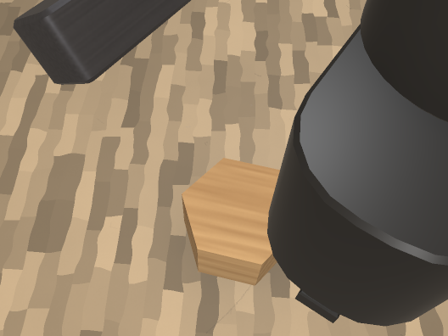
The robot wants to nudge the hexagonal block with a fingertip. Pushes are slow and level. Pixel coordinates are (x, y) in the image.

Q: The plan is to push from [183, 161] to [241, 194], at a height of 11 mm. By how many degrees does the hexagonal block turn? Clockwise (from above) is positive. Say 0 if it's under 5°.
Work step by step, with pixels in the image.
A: In the image, it goes mostly right.
The center of mass is at [239, 221]. Projected to the push's height, it's at [238, 225].
The push's line passes above the center of mass.
Pushing right, above the center of mass, turns it clockwise.
Answer: 15
